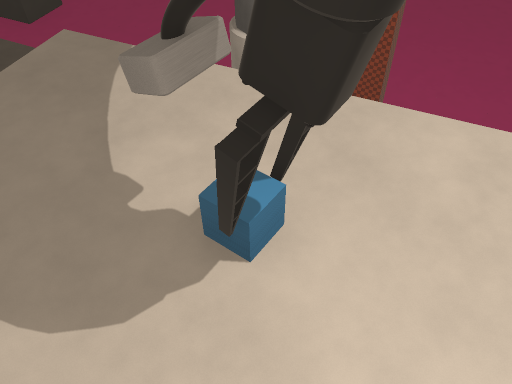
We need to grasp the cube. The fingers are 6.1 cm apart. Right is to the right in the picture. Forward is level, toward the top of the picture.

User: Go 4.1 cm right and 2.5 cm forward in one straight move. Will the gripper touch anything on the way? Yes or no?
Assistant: Yes
